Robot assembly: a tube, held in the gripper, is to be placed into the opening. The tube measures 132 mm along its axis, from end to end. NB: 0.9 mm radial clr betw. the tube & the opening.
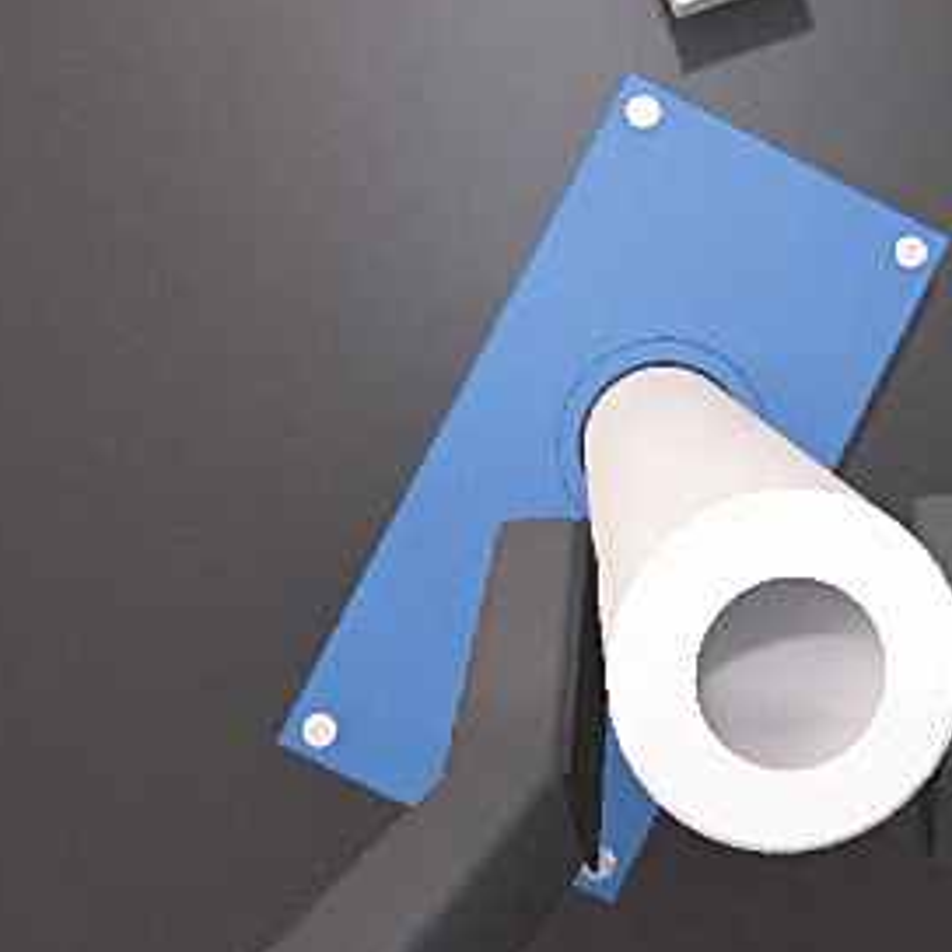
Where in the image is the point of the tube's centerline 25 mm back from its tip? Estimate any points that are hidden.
[675, 467]
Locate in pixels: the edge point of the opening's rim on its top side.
[663, 360]
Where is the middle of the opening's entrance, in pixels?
[663, 445]
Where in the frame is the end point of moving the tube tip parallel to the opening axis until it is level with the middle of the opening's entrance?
[663, 445]
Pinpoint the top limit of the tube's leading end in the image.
[664, 367]
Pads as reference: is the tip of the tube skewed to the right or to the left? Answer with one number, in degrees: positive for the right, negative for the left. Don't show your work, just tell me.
-9
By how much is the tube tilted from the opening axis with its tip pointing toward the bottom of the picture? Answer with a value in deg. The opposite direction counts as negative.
0
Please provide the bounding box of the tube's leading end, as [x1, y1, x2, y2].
[584, 367, 742, 526]
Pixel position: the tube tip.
[664, 446]
